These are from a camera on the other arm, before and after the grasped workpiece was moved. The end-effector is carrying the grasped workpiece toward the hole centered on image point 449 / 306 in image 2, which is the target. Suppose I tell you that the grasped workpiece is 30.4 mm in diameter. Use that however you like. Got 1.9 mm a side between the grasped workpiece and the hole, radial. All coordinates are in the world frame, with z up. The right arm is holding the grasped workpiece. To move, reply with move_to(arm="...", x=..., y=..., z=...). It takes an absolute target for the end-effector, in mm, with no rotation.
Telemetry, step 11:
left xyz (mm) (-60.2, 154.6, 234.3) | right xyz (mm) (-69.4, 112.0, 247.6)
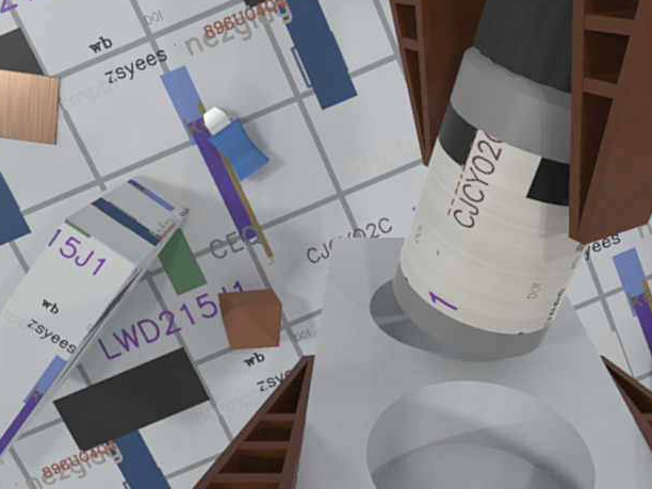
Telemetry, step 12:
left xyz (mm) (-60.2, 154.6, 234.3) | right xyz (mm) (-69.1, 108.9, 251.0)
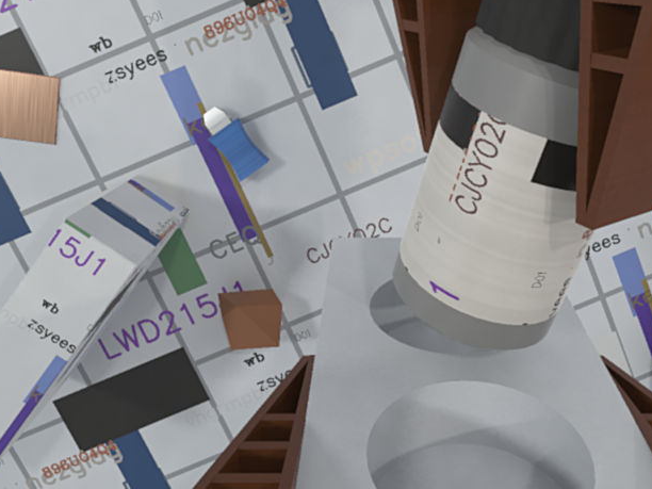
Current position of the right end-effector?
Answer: (-69.1, 108.9, 251.0)
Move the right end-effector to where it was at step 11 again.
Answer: move_to(arm="right", x=-69.4, y=112.0, z=247.6)
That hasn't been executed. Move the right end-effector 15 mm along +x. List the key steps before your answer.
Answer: Now at (-69.1, 108.9, 251.0)
Move by (15.0, 0.0, 0.0)
x: -69.1 + 15.0 = -54.1
y: 108.9 + 0.0 = 108.9
z: 251.0 + 0.0 = 251.0
=> move_to(arm="right", x=-54.1, y=108.9, z=251.0)
